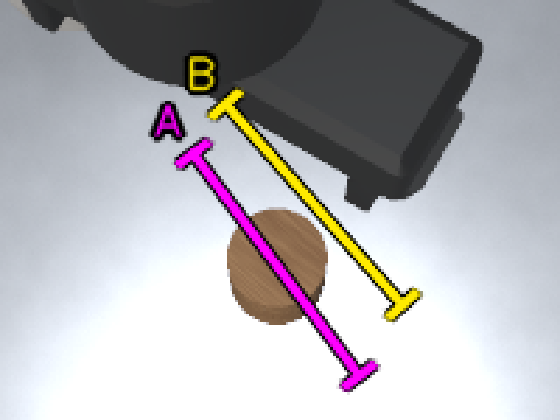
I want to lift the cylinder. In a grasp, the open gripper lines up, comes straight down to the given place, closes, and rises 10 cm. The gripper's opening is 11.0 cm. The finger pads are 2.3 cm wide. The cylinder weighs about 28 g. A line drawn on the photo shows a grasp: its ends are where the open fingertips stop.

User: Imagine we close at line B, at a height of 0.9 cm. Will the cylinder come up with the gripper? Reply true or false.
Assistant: false
